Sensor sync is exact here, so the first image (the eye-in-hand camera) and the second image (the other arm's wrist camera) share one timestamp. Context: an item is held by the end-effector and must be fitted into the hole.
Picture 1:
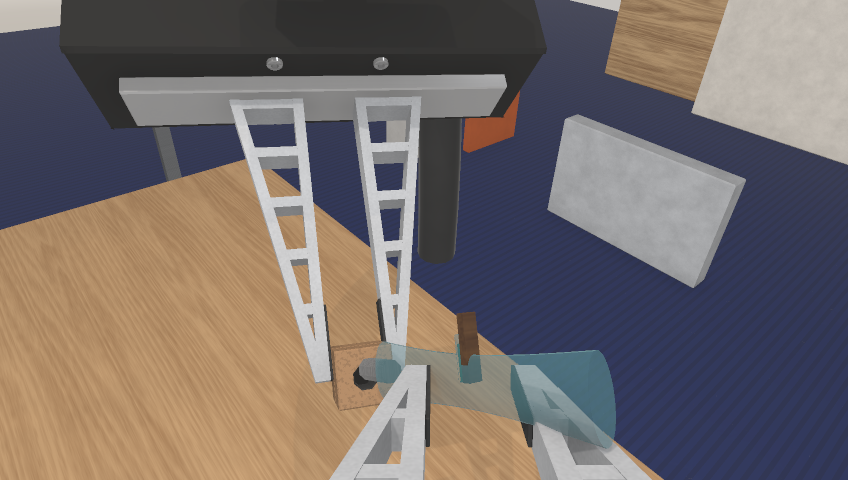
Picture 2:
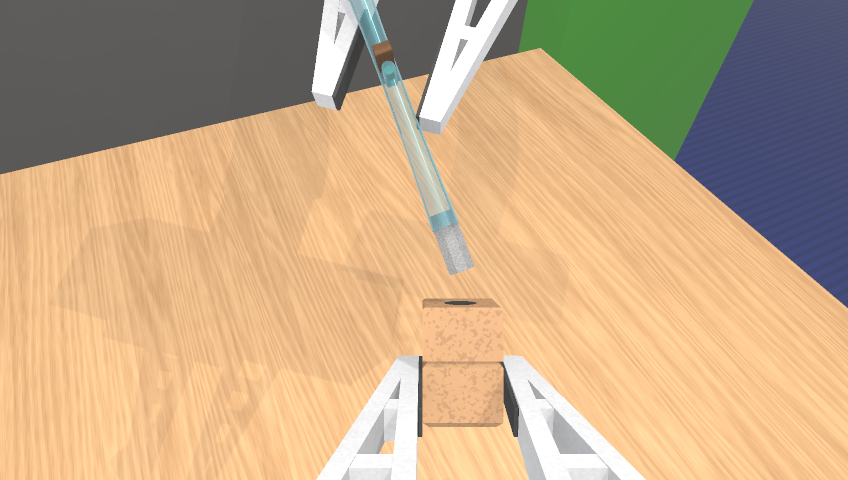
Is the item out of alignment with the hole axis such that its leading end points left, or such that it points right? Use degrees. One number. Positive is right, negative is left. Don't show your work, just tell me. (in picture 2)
20
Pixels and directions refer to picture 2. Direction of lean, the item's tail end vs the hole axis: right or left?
Left
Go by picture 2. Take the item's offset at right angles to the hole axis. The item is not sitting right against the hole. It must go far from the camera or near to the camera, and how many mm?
Far from the camera, by 3 mm.
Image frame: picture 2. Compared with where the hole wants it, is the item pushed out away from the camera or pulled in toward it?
Pulled in
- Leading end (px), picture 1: (367, 368)
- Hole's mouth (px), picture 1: (365, 377)
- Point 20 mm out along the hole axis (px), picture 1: (376, 386)
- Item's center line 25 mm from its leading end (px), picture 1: (420, 375)
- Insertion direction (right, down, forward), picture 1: [-0.23, 0.13, 0.96]
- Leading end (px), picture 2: (461, 270)
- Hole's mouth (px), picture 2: (460, 302)
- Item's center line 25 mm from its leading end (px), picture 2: (419, 156)
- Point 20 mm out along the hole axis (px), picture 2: (460, 208)
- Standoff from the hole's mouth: 7 mm
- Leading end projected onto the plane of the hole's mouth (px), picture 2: (461, 304)
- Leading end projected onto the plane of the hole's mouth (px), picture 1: (364, 366)
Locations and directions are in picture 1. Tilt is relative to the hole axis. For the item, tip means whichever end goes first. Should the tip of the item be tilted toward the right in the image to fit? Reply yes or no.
yes
